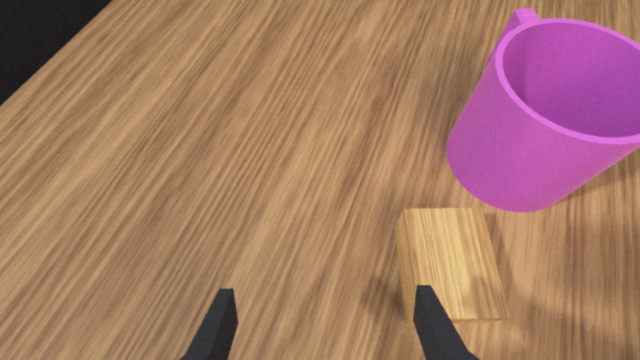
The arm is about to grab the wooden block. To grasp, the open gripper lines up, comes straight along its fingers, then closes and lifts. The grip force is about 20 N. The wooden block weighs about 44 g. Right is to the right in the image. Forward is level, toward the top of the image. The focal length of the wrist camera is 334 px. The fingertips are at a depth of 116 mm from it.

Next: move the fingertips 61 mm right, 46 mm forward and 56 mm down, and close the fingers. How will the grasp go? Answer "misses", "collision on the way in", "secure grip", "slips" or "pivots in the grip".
secure grip
